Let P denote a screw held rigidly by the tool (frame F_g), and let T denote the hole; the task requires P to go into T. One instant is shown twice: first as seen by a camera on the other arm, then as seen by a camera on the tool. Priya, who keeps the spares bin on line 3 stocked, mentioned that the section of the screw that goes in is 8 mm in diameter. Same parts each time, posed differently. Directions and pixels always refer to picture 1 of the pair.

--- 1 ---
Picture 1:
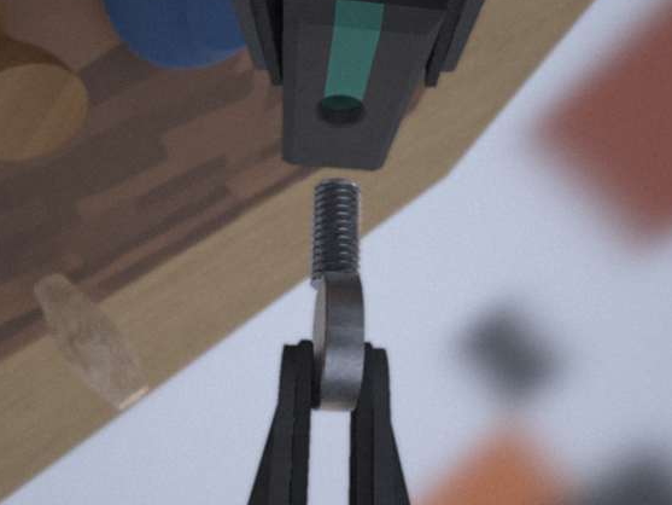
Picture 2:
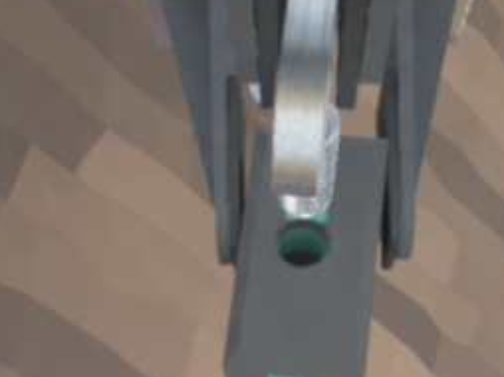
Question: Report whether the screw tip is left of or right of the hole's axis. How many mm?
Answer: 0 mm
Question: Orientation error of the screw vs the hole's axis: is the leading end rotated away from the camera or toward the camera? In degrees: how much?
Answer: 0°
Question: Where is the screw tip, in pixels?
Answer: (337, 189)
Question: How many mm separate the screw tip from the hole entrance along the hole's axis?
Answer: 15 mm

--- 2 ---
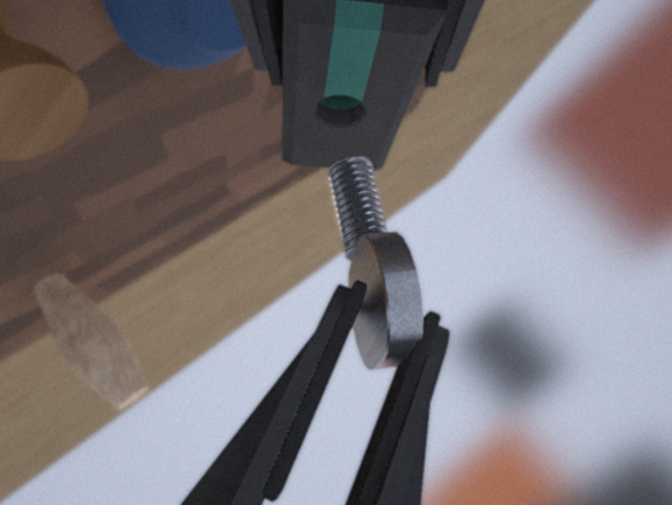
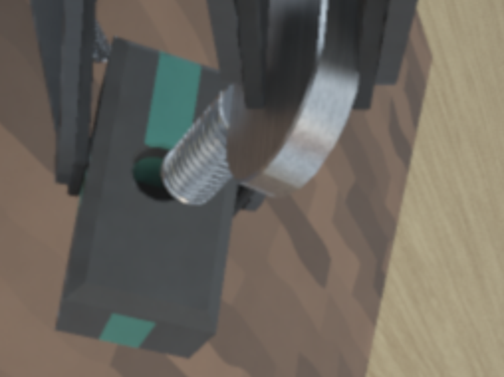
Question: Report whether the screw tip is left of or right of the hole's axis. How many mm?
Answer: right, 2 mm
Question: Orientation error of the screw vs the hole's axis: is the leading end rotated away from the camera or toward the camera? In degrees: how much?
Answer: away, 3°
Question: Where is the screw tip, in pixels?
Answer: (349, 168)
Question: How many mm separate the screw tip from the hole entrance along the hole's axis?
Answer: 8 mm

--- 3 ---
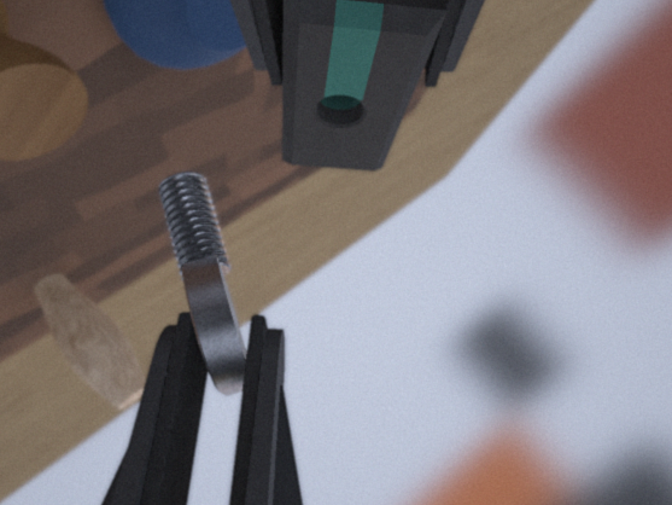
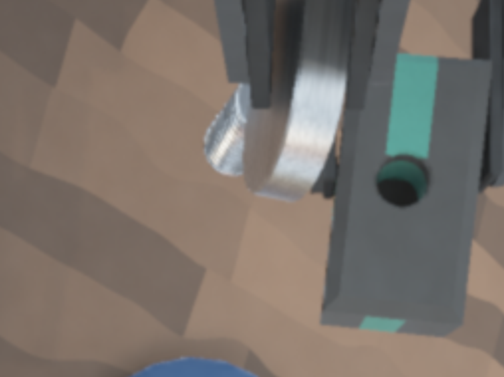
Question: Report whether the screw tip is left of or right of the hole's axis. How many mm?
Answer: left, 25 mm
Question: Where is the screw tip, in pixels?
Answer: (182, 184)
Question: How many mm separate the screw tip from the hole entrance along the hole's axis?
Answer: 14 mm
